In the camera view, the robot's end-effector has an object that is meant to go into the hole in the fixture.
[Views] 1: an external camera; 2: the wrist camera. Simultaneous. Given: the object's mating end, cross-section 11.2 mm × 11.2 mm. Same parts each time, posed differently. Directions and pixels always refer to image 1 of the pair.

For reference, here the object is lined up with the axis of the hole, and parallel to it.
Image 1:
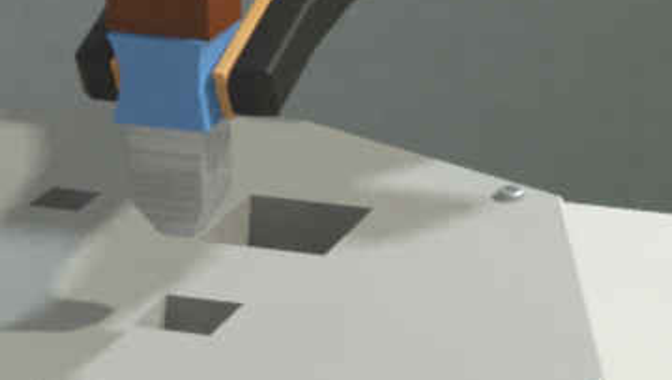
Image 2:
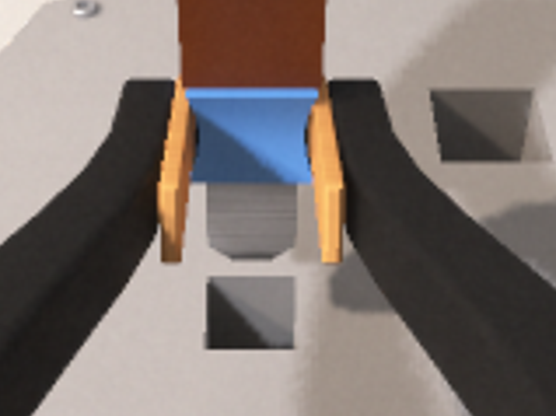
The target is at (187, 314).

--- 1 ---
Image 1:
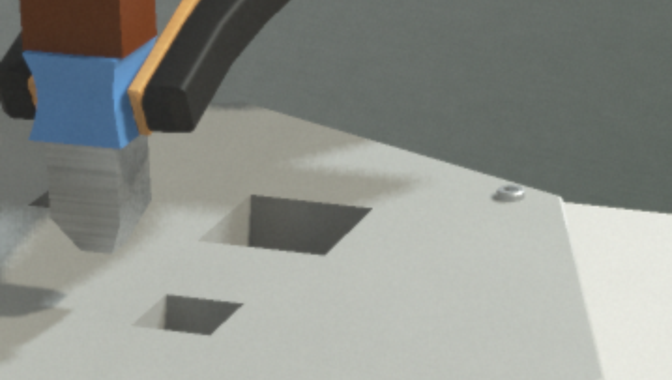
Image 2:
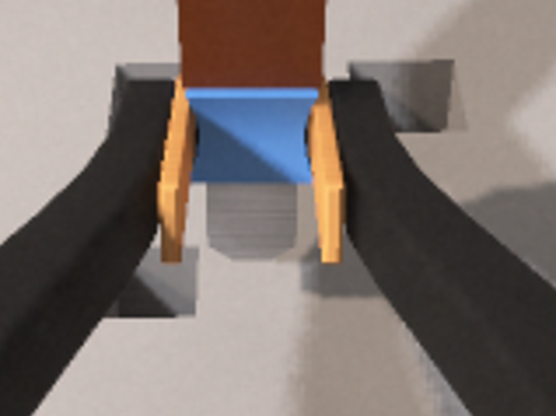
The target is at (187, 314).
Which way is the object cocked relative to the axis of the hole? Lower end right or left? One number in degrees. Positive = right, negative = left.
1
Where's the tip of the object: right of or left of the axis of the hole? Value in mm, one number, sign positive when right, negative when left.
-12
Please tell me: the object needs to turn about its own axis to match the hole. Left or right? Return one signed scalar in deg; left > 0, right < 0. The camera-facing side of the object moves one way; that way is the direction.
0
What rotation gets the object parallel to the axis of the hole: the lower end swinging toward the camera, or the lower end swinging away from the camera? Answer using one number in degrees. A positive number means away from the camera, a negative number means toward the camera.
1
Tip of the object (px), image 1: (103, 246)
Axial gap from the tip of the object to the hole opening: 9 mm

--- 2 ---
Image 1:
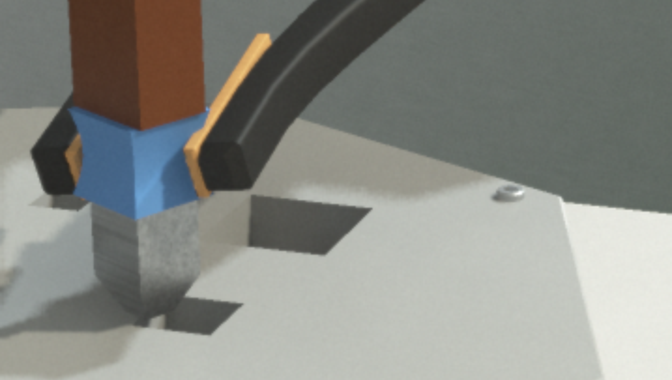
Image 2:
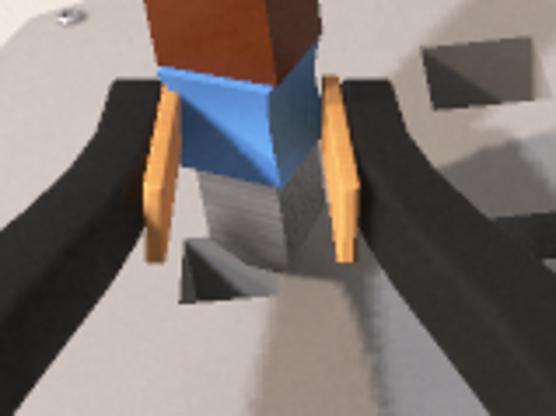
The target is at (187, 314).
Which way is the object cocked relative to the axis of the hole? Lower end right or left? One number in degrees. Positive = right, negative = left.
0
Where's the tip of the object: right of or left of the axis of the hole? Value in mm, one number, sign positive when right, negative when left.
-6
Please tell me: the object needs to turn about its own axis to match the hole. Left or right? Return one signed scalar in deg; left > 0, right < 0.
-27
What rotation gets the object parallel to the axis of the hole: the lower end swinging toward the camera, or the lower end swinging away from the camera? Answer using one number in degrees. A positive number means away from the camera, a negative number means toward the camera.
0
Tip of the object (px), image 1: (149, 311)
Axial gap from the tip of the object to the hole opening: 0 mm

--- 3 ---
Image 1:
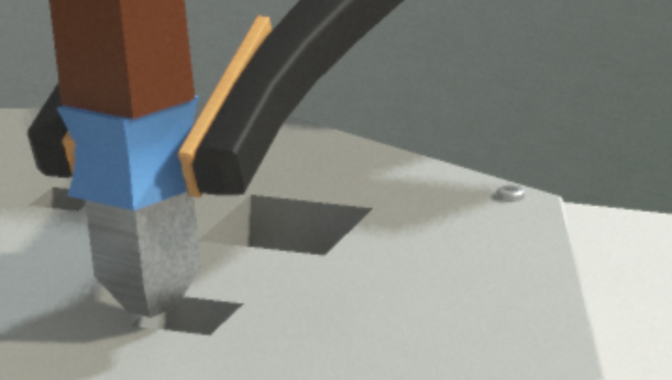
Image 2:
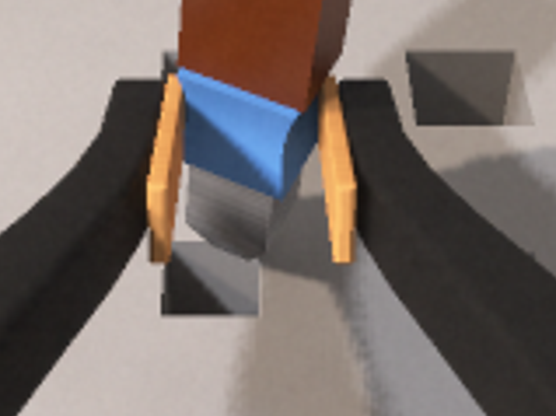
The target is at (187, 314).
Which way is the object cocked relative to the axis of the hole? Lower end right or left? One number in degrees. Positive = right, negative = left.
4
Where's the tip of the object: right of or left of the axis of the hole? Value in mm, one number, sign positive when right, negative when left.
-5
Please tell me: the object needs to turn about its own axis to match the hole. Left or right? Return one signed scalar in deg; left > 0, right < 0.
-24
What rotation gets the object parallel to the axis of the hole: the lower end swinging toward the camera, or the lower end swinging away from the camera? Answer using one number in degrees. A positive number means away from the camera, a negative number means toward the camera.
4
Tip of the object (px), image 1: (152, 309)
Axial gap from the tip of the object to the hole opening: 2 mm

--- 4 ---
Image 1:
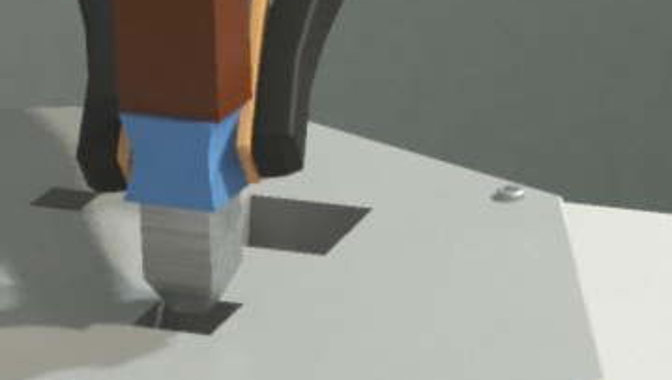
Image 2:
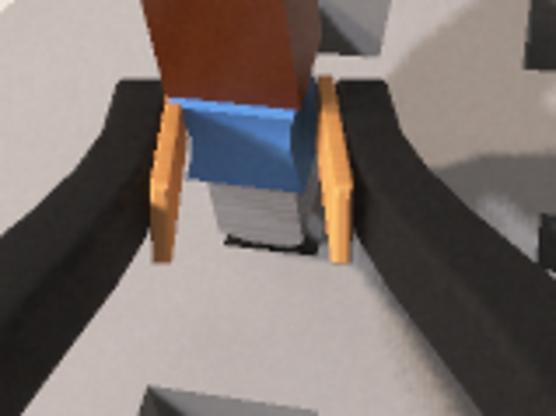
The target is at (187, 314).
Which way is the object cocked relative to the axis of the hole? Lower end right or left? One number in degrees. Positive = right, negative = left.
0
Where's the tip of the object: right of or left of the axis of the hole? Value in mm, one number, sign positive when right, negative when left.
1
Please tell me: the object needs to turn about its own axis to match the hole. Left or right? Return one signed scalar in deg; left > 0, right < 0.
-1
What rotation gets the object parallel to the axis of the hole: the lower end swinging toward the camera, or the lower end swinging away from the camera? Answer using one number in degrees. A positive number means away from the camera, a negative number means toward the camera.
0
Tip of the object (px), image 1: (195, 306)
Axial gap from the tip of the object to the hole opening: 0 mm
